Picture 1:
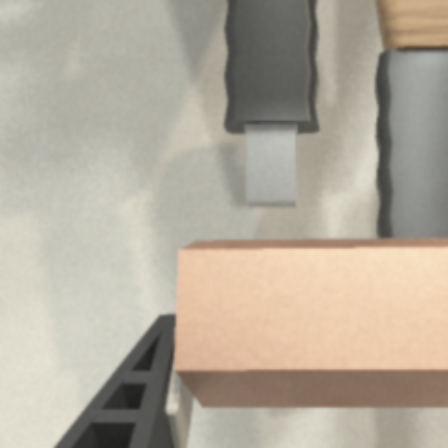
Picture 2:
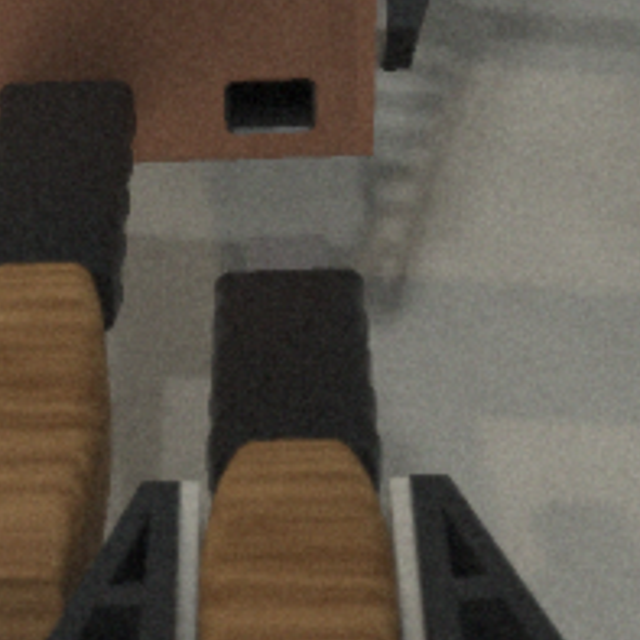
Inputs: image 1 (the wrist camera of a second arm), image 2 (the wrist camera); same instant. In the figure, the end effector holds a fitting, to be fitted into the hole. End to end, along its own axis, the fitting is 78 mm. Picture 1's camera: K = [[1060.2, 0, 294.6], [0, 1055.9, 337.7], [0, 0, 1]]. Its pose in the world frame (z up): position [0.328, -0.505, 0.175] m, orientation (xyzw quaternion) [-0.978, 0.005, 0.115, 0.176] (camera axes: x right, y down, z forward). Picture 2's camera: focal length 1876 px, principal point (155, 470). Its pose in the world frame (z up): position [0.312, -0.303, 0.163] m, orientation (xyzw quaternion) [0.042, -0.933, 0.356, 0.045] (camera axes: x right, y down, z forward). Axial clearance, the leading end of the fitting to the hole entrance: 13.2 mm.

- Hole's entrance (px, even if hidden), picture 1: (276, 276)
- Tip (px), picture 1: (271, 204)
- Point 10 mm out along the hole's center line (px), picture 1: (276, 204)
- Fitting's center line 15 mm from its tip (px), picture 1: (271, 99)
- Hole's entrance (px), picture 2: (270, 106)
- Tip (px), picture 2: (287, 254)
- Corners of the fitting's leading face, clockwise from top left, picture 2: (249, 235), (325, 232), (325, 273), (250, 275)
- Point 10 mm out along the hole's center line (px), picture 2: (271, 163)
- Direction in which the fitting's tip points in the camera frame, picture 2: [0.05, -0.52, 0.85]
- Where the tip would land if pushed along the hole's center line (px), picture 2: (285, 176)
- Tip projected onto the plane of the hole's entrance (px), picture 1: (270, 294)

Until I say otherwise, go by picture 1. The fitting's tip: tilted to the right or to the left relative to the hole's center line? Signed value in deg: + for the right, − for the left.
1

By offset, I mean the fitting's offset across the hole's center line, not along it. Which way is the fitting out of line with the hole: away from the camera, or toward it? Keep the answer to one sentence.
It is out of line away from the camera.

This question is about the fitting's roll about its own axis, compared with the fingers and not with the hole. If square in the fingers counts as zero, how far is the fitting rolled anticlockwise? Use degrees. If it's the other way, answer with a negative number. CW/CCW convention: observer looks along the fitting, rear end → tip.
0

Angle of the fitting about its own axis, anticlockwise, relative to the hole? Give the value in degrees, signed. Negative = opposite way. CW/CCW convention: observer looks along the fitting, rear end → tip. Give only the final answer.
0

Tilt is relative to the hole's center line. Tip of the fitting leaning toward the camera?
No

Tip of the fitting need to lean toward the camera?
Yes

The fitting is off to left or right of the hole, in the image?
Left

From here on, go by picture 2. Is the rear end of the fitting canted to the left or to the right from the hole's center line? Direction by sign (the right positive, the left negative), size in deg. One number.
0
